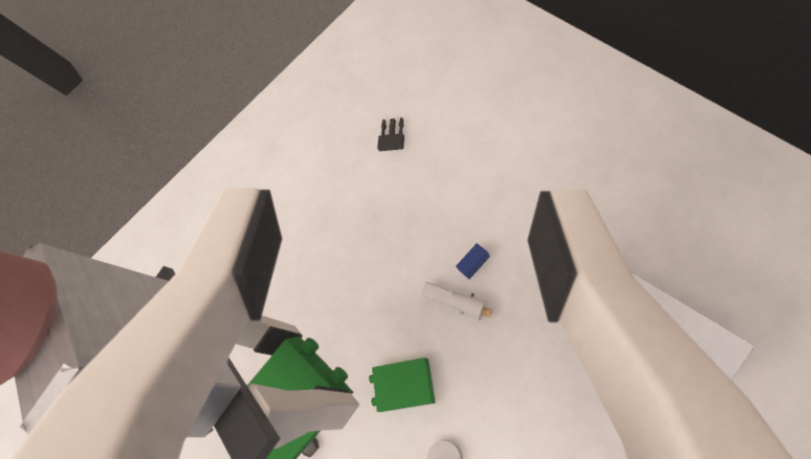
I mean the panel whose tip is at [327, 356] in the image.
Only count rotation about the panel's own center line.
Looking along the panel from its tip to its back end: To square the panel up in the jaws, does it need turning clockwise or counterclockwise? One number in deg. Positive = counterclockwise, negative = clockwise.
-24
